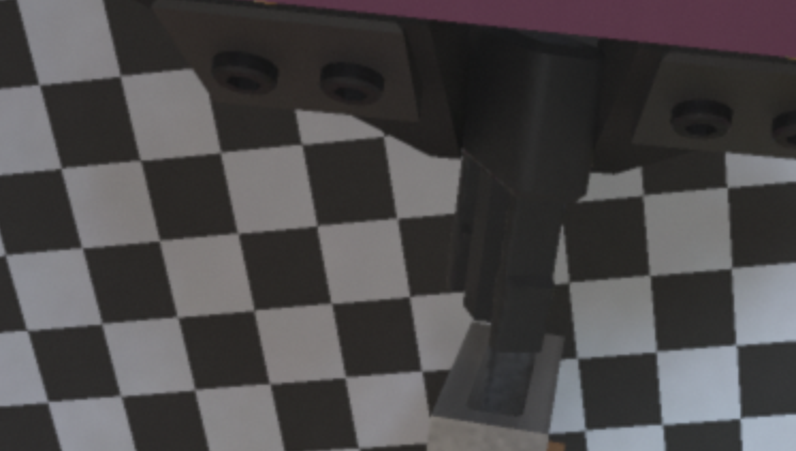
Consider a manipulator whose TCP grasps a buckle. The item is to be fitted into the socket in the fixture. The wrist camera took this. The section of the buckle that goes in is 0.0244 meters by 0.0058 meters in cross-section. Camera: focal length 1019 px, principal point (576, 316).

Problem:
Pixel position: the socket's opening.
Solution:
(505, 371)

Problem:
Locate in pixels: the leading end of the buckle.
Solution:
(490, 316)

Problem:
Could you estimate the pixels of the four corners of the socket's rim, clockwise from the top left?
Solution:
(491, 333), (539, 341), (522, 417), (464, 408)

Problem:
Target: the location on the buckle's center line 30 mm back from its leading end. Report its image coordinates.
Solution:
(526, 65)

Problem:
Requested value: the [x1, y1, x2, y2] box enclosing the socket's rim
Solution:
[464, 333, 539, 417]

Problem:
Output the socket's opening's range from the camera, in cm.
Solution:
12.5 cm

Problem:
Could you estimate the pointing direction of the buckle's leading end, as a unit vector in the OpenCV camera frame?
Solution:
[-0.16, 0.93, 0.33]

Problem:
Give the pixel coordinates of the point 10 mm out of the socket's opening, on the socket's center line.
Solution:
(516, 294)

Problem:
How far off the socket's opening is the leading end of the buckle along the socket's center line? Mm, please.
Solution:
6.4 mm

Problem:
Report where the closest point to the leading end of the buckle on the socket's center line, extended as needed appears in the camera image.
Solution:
(512, 322)

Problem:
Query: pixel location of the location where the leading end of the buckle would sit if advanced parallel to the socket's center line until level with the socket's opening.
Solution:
(483, 364)

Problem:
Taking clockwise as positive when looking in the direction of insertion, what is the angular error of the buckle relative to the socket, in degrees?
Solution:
-24°

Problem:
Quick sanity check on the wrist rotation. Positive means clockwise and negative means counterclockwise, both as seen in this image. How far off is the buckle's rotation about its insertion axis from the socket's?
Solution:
-24°

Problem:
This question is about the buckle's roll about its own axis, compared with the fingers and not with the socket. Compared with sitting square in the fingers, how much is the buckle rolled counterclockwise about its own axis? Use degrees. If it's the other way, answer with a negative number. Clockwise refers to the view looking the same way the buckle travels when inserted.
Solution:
19

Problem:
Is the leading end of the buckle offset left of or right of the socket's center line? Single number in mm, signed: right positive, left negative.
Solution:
-2.7

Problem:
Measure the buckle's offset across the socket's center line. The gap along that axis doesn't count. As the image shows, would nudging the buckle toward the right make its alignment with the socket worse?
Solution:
No

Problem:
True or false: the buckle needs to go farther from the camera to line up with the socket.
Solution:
False

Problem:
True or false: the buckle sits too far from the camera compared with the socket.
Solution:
True

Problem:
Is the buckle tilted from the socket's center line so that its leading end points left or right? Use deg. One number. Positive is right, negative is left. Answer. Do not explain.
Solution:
0
